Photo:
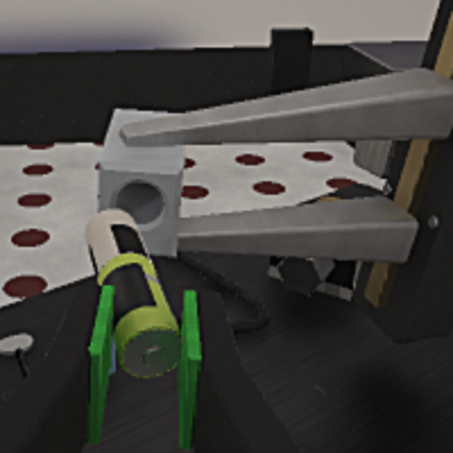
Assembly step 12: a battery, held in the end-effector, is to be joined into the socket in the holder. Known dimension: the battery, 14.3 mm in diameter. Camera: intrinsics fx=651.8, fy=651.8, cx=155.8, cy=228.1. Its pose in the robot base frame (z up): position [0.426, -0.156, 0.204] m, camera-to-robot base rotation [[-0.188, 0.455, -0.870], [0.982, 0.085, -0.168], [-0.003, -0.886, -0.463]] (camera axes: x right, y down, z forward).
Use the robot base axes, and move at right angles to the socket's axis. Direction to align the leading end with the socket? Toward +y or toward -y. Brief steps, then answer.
Move to the right ≈ 6.9 mm, along [-0.14, 0.97, -0.20]
Move away from the viewer ≈ 6.1 mm, along [-0.01, -0.20, -0.98]
y: 6.9 × 0.97 + 6.1 × -0.2 = 5.5 mm
Final answer: +y
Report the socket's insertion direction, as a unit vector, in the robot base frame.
[-0.99, -0.13, 0.04]
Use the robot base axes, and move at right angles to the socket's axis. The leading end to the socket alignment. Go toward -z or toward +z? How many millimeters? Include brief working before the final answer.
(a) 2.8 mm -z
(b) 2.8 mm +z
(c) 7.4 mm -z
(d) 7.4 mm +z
Move to the right ≈ 6.9 mm, along [-0.14, 0.97, -0.20]
Move away from the viewer ≈ 6.1 mm, along [-0.01, -0.20, -0.98]
z: 6.9 × -0.2 + 6.1 × -0.98 = -7.4 mm
Final answer: c
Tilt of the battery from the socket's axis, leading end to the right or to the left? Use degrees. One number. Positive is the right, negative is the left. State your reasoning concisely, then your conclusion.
Leading end at [110, 231]
50 mm back along its center line: [152, 353]
If it were straight, that would be at [82, 351]
The difference has a component of 69.4 px to the right
At about 4.78 px/mm, that's 69.4 / 4.78 = 14.5 mm
Its back end leans asin(14.5 / 50) = 17° that way, so its leading end points to the left
Final answer: -17
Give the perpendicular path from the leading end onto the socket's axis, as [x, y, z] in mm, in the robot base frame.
[-1.0, 5.5, -7.3]
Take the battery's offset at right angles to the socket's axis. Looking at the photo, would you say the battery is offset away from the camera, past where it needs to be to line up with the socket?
No
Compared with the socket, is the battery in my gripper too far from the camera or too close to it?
It's too close to the camera.
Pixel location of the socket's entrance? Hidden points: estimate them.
[139, 205]
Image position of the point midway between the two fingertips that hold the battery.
[146, 328]
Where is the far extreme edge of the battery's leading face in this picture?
[106, 253]
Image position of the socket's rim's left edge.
[115, 201]
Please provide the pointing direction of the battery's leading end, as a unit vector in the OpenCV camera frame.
[-0.24, -0.51, 0.82]
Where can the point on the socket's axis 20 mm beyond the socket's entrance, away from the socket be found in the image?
[134, 238]
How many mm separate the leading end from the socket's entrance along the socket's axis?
29.0 mm
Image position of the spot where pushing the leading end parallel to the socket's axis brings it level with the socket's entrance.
[121, 184]
